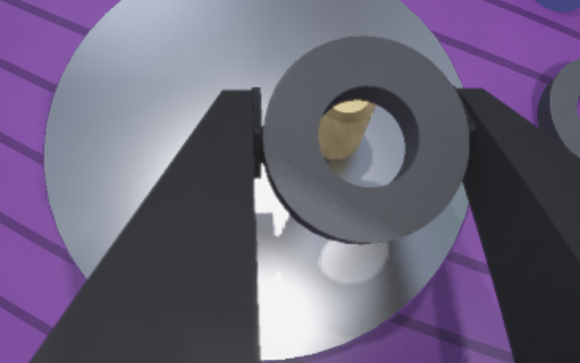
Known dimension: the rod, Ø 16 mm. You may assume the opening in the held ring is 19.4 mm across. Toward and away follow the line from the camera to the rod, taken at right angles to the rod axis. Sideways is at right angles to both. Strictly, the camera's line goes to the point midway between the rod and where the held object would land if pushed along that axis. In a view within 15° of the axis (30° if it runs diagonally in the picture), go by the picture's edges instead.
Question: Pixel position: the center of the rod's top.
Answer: (347, 90)
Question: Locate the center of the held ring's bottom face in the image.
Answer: (359, 146)
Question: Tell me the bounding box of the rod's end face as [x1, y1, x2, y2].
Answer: [324, 68, 371, 112]
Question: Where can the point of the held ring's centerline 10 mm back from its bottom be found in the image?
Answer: (368, 136)
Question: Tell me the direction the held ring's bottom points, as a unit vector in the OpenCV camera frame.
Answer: [-0.02, 0.33, 0.95]
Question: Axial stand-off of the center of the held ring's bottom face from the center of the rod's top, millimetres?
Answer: 20.5 mm
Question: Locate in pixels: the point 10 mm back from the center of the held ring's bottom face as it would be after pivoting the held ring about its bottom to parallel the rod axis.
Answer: (366, 129)
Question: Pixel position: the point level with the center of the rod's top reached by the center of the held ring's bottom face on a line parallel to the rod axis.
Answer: (347, 174)
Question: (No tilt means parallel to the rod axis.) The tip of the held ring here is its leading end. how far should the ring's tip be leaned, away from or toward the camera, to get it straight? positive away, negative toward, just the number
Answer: -6°
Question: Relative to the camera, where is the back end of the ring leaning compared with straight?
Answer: Toward the camera
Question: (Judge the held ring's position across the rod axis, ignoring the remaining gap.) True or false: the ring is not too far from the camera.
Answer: True
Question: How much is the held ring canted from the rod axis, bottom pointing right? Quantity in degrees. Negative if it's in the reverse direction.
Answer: -5
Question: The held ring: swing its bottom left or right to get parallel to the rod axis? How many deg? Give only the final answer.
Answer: Right, 5°
